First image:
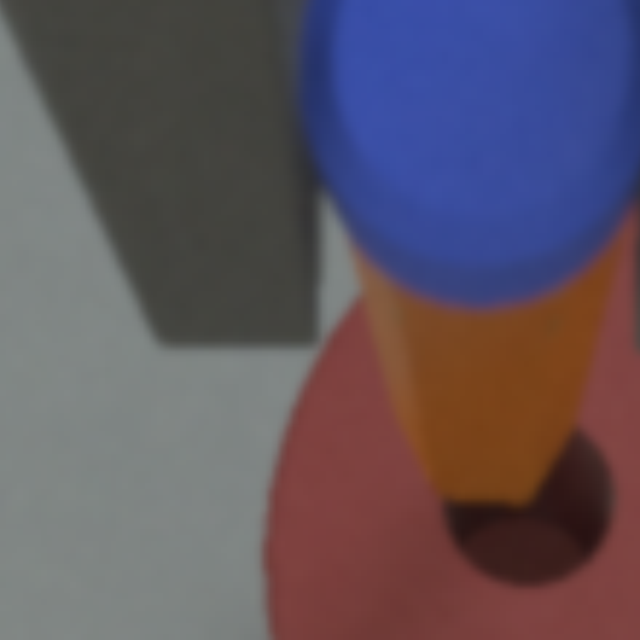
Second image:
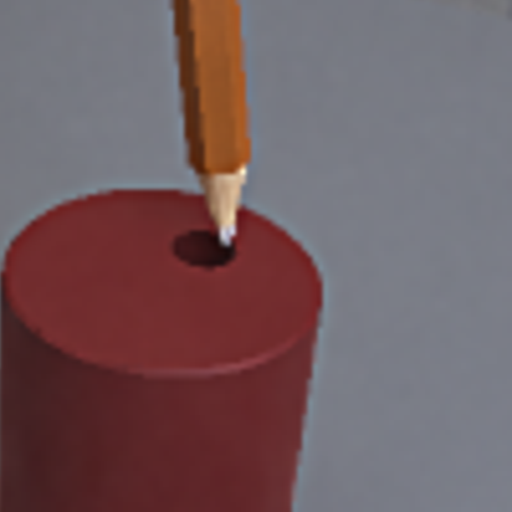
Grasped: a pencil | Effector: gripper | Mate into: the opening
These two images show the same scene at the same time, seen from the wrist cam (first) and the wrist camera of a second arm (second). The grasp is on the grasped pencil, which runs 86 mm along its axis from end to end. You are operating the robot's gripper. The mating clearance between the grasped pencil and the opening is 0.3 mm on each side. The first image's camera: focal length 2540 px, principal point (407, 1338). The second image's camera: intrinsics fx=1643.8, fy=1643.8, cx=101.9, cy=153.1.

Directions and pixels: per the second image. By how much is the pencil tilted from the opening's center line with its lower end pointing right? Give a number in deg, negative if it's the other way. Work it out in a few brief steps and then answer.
Lower end at (226, 243)
30 mm back along its center line: (211, 70)
If it were straight, that would be at (244, 77)
The difference has a component of 33.6 px left
At about 6.67 px/mm, that's 33.6 / 6.67 = 5.0 mm
Its rear end leans asin(5.0 / 30) = 10° that way, so its lower end points right
Answer: 10
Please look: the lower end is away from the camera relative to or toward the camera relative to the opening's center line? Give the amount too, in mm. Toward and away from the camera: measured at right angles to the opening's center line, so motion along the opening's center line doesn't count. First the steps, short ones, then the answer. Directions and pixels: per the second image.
The second image: lower end at (226, 243), opening at (204, 248)
The first image: lower end at (486, 449), opening at (528, 499)
Let g be the gap along the axis, d the offset away from the second image's camera, and s the offset to the right in the second image
s ≈ 3.5 mm
In the second image it looks 1.3 mm out along the axis: 0.83 g + 0.56 d = 1.3
In the first image it looks -2.8 mm across the axis (right is positive): -0.93 d - 0.38 s = -2.8
Solving: g = 0.5 mm, d = 1.6 mm
Answer: Away, 1.6 mm
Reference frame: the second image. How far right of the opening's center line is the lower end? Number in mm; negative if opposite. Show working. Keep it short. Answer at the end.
Lower end at (226, 243), opening at (204, 248)
Gap along the axis ≈ 0.5 mm
Pushed straight in, it lands at (226, 245)
Its miss has a component of 21.9 px right
Scale that way ≈ 6.31 px/mm
Offset = 21.9 / 6.31 = 3.5 mm
Answer: 3.5
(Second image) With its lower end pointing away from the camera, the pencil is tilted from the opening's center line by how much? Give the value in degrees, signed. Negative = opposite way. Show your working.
If it were straight, the pencil would be seen about 56° from end-on
It's seen about 60° from end-on
Its rear end leans 60 - 56 = 4° away from the camera, so its lower end points toward the camera
Answer: -4
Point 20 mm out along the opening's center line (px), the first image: (538, 389)
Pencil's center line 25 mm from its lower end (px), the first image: (485, 389)
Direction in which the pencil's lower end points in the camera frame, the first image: [0.03, -0.22, 0.97]
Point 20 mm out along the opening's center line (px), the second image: (214, 140)
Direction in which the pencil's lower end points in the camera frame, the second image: [0.11, 0.89, 0.44]
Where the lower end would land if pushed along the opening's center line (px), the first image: (486, 451)
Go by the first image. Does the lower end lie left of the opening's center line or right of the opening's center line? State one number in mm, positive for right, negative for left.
-2.7
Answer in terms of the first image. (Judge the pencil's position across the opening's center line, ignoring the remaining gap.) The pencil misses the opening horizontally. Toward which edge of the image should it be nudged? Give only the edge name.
right
